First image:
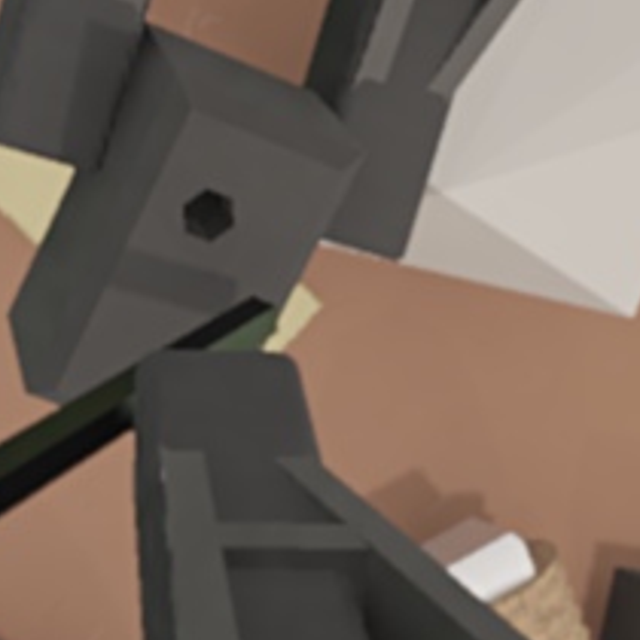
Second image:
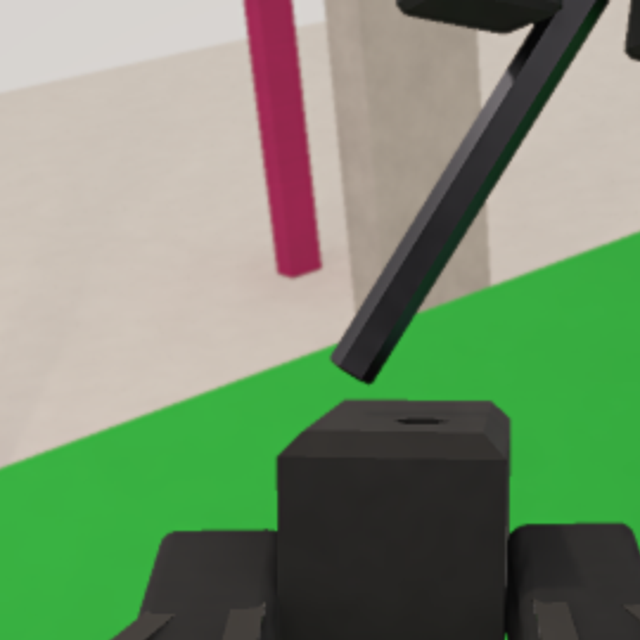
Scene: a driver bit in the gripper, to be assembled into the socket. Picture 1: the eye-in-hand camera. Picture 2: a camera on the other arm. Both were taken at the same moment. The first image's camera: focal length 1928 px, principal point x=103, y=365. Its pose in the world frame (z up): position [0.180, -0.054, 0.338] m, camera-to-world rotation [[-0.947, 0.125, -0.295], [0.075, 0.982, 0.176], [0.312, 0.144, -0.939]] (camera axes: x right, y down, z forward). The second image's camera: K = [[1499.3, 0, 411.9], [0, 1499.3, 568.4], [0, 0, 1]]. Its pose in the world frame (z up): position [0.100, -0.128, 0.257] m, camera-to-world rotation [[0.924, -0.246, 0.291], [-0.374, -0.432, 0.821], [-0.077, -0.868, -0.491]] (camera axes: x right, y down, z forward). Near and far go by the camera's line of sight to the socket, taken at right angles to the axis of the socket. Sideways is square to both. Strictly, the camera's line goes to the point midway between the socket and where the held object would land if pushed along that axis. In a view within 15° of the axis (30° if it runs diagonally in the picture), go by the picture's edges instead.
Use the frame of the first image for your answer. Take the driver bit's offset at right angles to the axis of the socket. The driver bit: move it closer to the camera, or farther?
Closer
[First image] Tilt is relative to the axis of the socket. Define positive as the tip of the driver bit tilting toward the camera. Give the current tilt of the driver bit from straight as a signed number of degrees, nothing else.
-25
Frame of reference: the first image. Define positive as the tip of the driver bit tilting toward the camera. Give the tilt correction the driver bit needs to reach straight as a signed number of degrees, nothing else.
25
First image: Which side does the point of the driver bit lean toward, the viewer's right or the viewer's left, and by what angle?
The viewer's right, 21°
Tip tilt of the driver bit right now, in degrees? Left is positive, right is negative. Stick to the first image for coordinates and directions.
-21°
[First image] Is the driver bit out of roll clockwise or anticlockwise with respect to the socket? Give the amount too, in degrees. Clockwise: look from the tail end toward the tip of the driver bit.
5° anticlockwise
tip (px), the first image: x=257, y=320
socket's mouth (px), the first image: x=208, y=215
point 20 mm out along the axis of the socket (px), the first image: x=271, y=331
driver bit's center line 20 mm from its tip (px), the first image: x=154, y=383
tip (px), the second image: x=349, y=373
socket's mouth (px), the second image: x=421, y=421
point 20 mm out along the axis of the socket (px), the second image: x=424, y=115
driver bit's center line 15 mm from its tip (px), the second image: x=463, y=188
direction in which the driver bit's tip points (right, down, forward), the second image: [-0.53, 0.83, 0.17]
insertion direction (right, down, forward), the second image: [-0.01, 0.98, 0.20]
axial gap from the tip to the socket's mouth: 2.8 mm
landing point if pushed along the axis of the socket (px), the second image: x=349, y=413
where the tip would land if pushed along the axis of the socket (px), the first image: x=248, y=304
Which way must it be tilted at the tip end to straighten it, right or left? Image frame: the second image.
right
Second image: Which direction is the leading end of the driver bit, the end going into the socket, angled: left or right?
left
